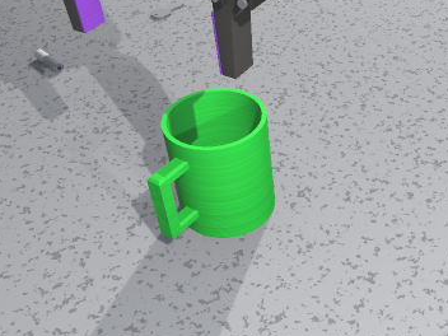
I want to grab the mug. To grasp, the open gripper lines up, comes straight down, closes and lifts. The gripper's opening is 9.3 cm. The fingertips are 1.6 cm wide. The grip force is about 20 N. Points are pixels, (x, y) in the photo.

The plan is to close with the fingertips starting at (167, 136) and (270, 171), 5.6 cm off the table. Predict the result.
It's held firmly, and lifts cleanly.
